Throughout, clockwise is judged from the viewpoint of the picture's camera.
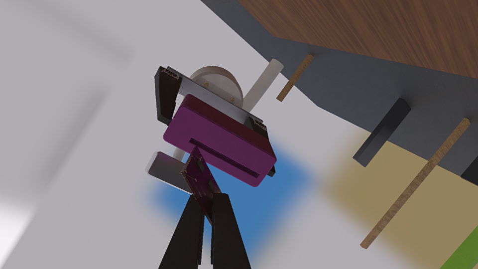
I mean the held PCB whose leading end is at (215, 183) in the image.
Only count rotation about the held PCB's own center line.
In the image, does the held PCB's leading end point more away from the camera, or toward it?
away

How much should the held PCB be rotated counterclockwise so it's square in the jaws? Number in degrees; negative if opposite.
-26
